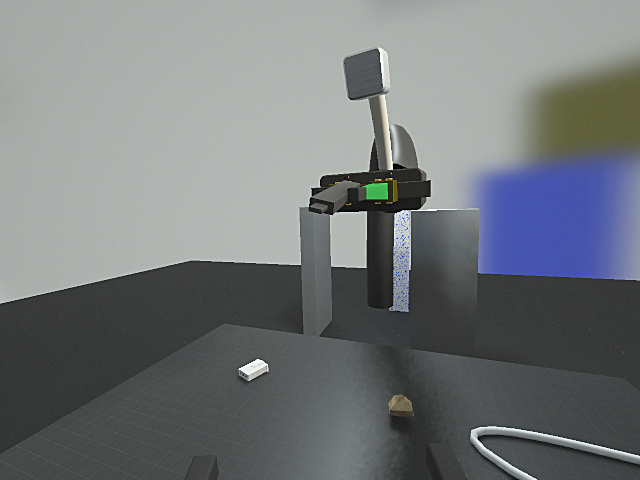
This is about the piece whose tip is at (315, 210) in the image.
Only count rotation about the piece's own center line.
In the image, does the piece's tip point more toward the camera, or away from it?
toward
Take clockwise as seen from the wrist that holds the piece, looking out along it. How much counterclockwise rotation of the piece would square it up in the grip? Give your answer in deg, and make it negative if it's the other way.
-15
